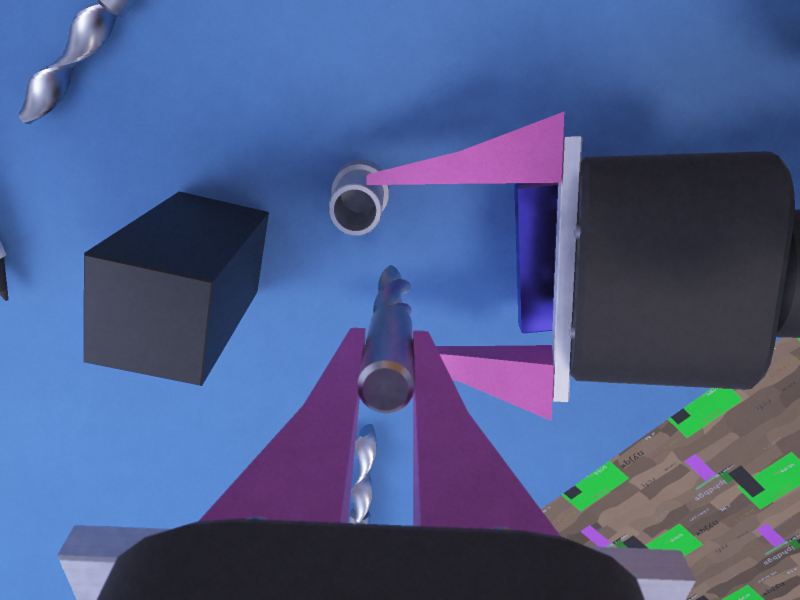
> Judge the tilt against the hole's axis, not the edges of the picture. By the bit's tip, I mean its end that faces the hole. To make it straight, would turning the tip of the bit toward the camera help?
Yes
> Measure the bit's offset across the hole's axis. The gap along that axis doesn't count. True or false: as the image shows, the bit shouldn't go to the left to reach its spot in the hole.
False
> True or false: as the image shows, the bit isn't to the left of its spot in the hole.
True
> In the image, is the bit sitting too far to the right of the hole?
Yes
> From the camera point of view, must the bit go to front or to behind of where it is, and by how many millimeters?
To front, 25.3 mm
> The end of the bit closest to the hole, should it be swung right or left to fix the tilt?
It should be swung left.
